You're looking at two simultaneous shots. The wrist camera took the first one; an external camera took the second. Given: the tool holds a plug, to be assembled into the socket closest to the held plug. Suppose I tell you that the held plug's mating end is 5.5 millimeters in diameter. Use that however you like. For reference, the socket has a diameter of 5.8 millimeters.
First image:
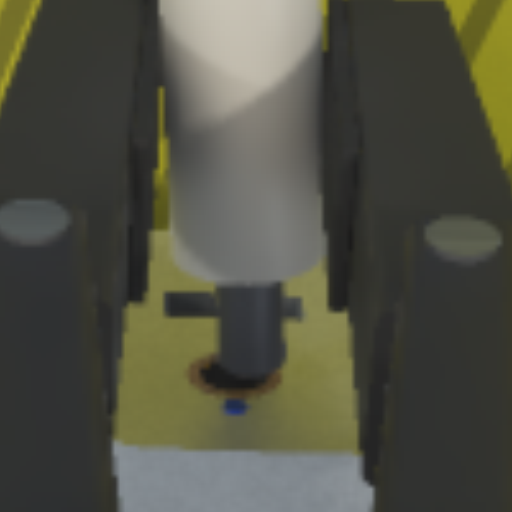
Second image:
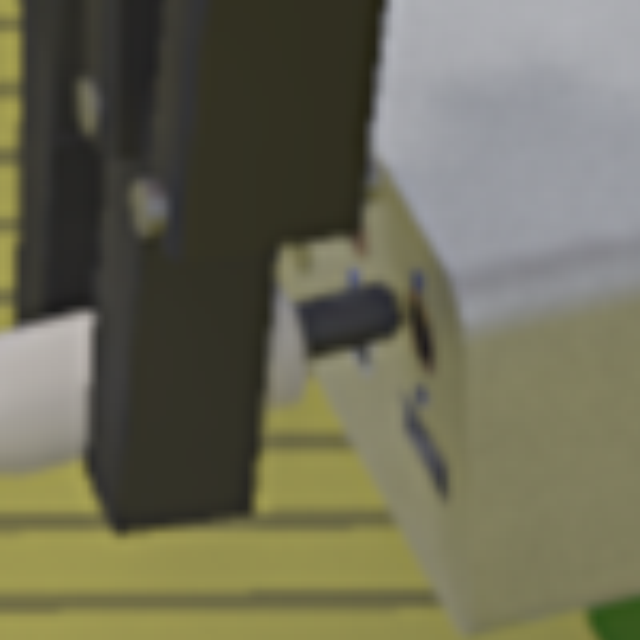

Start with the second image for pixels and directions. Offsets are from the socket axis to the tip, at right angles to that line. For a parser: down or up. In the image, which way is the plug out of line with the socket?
up

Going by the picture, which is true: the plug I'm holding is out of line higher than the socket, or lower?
higher

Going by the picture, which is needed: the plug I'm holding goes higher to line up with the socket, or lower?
lower

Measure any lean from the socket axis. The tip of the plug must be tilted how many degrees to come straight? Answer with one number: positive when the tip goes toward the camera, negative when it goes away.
+5°

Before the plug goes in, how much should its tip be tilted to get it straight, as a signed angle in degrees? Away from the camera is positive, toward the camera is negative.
-5°

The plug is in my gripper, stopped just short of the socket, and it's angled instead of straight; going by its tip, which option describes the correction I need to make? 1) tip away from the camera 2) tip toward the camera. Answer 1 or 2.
2
